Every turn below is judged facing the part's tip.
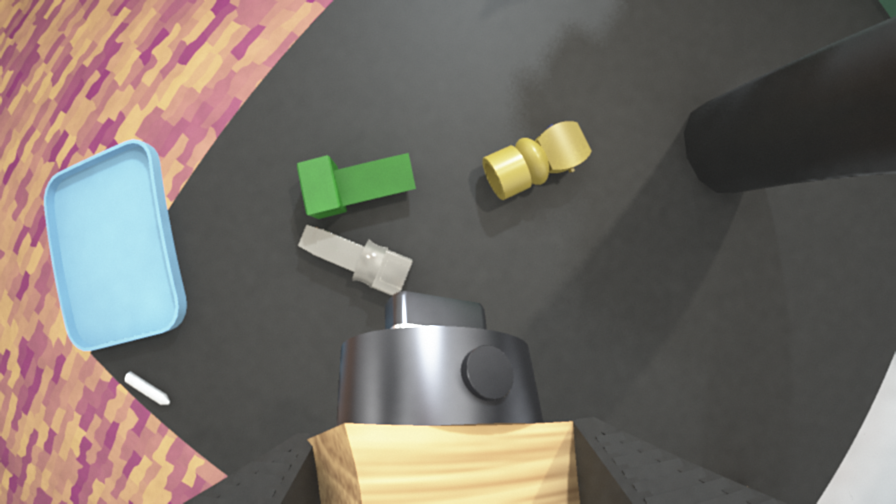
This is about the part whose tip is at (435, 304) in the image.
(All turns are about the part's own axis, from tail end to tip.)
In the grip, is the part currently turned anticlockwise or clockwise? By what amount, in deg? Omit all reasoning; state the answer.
30° anticlockwise
